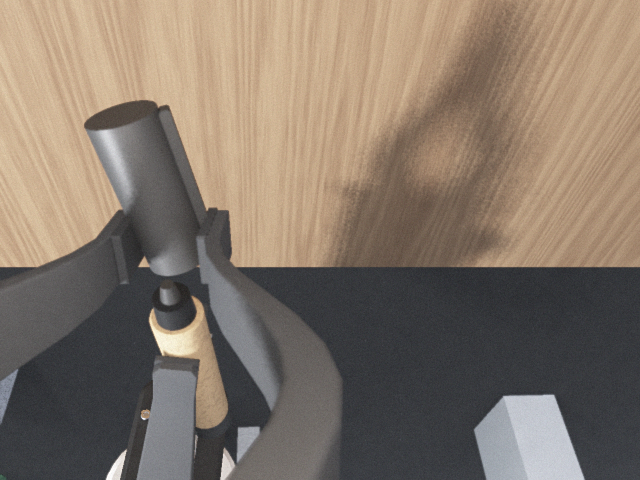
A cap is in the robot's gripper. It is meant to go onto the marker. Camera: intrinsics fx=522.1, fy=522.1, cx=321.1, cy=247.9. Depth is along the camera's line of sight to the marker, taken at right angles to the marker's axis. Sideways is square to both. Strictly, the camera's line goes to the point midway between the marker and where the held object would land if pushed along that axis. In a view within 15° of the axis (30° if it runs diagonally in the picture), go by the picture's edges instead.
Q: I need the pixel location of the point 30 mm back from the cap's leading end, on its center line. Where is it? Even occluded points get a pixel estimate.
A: (136, 152)
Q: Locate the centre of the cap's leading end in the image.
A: (180, 256)
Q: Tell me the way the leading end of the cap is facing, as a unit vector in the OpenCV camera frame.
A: [0.17, 0.79, 0.58]
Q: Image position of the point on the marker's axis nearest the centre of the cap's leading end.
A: (159, 261)
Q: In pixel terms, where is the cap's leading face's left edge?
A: (150, 268)
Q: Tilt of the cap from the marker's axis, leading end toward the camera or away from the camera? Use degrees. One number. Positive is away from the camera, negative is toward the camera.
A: -15
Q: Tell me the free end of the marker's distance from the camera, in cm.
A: 14.8 cm
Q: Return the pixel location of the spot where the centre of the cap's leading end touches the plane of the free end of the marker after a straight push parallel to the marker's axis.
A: (186, 280)
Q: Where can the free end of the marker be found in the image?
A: (166, 284)
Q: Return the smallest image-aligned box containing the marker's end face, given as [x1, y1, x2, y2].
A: [160, 279, 173, 289]
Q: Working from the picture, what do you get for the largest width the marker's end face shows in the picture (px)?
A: 13 px
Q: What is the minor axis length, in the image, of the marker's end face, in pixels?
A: 10 px
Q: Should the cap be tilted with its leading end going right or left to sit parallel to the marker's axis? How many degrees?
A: Left, 5°
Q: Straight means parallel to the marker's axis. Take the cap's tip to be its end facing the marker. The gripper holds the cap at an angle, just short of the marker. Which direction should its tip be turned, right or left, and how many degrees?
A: Left, 5 degrees
